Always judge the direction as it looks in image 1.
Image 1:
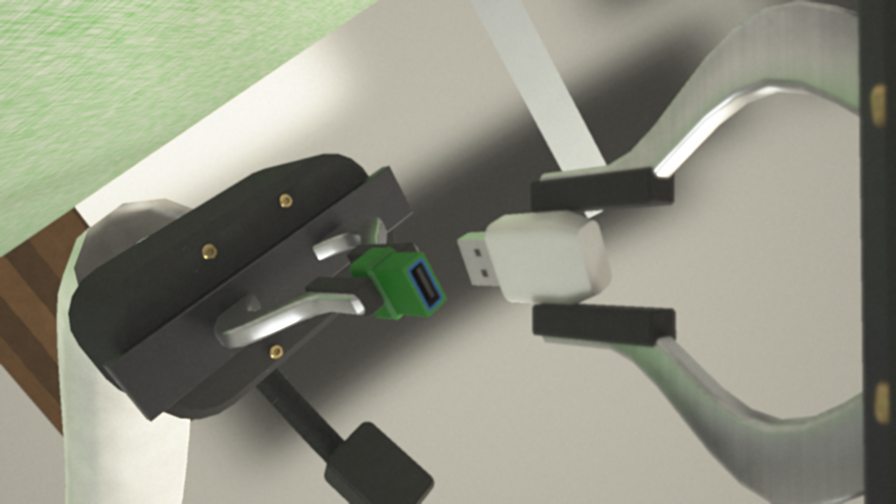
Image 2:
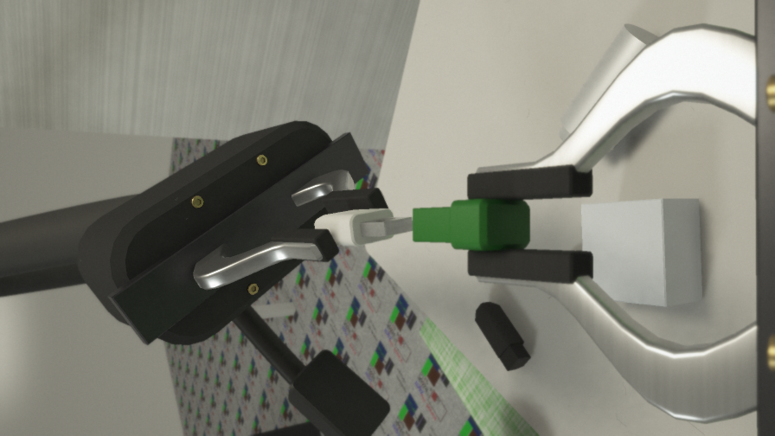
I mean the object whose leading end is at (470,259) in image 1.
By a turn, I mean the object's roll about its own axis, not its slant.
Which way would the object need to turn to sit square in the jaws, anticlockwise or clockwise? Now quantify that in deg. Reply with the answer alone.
Clockwise, 25 degrees
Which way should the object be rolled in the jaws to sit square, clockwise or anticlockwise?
Clockwise
